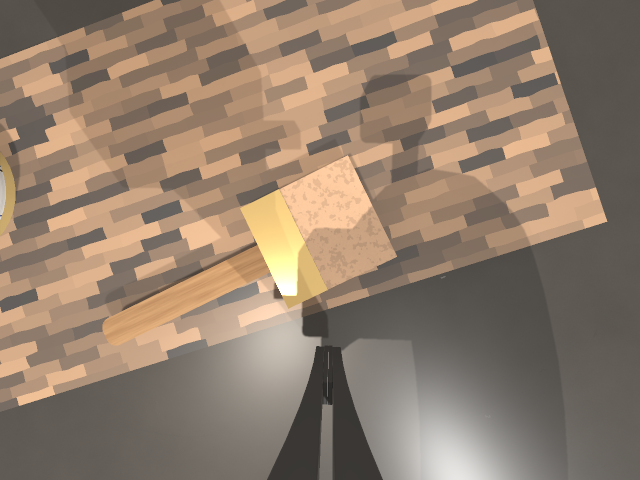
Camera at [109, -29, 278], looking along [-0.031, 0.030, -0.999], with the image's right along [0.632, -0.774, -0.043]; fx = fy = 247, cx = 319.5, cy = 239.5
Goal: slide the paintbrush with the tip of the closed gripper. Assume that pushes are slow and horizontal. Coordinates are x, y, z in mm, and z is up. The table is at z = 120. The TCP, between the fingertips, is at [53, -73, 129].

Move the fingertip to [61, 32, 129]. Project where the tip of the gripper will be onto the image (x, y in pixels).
[204, 235]

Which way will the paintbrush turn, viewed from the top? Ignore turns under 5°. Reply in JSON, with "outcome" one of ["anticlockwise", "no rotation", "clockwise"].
{"outcome": "clockwise"}
